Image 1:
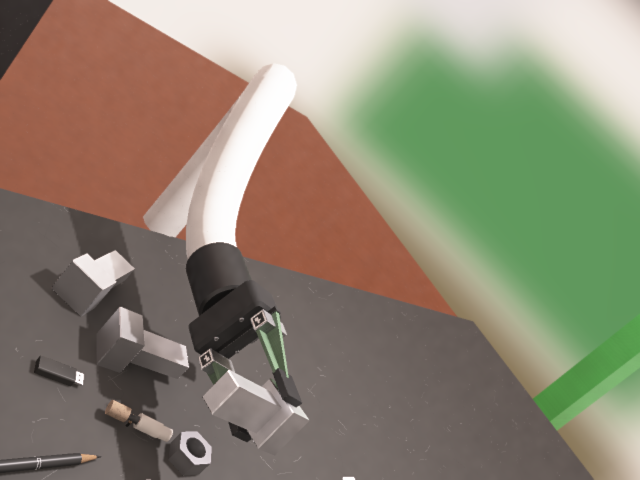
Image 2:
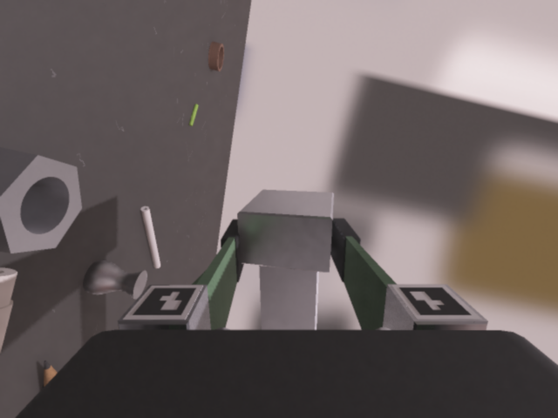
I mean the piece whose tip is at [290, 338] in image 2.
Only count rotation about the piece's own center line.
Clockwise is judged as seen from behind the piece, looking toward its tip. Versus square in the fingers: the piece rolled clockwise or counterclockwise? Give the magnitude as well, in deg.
Clockwise, 11.6°

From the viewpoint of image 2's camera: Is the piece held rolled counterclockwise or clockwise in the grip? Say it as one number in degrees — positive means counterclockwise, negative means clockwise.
-11.6
